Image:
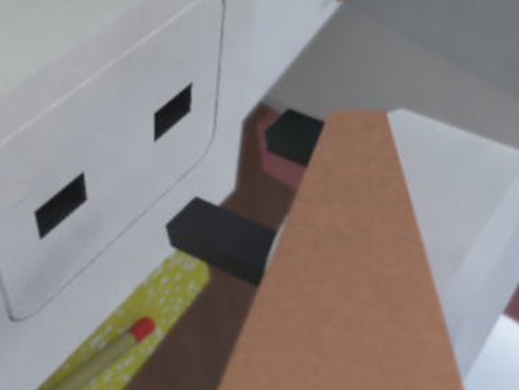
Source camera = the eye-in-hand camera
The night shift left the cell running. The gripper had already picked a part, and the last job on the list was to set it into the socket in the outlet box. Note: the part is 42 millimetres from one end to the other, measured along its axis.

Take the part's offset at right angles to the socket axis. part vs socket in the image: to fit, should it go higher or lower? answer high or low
low

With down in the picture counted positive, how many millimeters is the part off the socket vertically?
-6 mm

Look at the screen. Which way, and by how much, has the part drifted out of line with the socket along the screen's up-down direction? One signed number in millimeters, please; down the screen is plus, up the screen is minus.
-6 mm

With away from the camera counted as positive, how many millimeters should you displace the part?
-6 mm

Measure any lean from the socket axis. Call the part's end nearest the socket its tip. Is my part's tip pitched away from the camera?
Yes.

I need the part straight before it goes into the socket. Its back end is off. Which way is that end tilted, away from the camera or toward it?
Toward the camera.

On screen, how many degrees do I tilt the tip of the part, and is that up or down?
7°, up

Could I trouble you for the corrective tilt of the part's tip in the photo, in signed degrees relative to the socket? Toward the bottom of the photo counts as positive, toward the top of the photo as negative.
-7°
